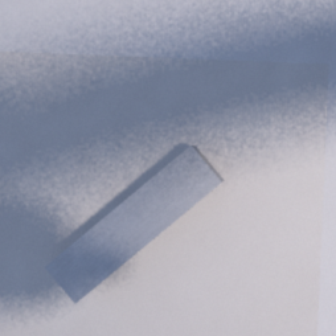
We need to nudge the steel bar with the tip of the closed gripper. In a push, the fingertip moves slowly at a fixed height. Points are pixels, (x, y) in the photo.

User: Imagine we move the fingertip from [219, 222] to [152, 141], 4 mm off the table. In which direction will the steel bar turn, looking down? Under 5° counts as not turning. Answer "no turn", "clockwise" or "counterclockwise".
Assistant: counterclockwise
